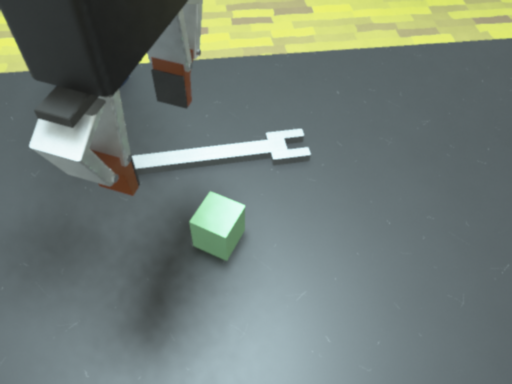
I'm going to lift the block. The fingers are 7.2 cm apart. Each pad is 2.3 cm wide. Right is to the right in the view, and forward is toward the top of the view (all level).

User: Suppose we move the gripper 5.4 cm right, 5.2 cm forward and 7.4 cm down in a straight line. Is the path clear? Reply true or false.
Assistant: true
